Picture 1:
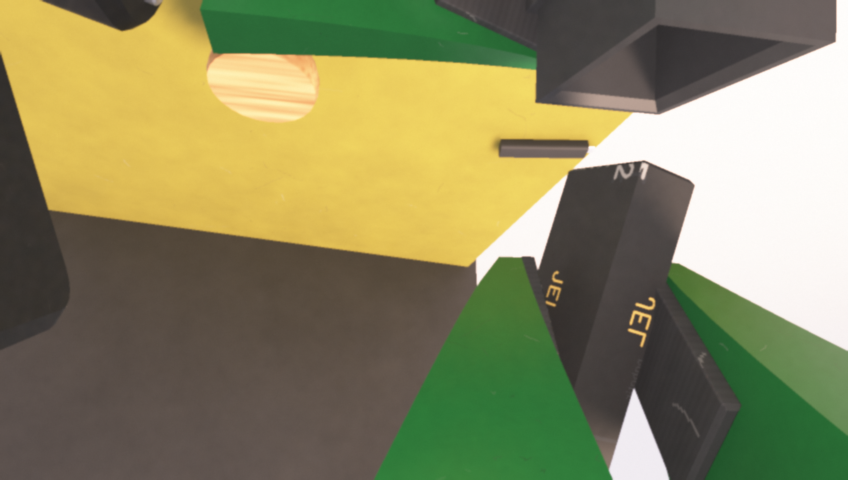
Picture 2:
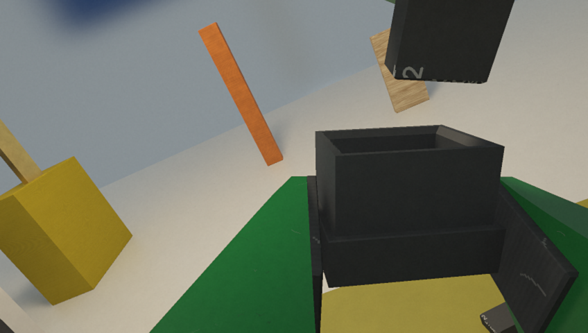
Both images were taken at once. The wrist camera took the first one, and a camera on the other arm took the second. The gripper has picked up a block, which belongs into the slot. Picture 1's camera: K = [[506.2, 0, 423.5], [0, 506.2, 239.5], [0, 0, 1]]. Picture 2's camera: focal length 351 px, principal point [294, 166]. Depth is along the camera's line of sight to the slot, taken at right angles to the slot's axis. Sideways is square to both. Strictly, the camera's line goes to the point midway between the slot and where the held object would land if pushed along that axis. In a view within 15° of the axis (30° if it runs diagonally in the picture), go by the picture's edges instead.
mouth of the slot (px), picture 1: [657, 78]
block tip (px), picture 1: [627, 173]
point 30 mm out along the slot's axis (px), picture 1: [652, 309]
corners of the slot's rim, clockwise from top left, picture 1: [558, 99], [661, 31], [792, 49], [654, 109]
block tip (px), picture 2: [431, 75]
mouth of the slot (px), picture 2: [397, 137]
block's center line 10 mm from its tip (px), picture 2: [446, 17]
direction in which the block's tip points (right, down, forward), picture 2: [-0.05, 0.85, 0.52]
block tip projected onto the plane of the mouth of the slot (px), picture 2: [427, 136]
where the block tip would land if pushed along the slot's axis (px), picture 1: [629, 92]

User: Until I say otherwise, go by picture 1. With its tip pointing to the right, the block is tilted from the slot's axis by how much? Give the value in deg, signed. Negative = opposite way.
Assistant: 14

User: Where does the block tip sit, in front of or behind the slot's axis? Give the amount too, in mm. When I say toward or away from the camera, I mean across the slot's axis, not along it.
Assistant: behind, 5 mm

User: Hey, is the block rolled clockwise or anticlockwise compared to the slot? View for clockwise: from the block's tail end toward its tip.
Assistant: clockwise

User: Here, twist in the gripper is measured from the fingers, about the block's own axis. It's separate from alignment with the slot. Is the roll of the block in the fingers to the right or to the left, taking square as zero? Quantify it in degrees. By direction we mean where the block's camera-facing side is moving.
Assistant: right, 20°

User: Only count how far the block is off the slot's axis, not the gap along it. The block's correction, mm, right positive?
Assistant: 3 mm
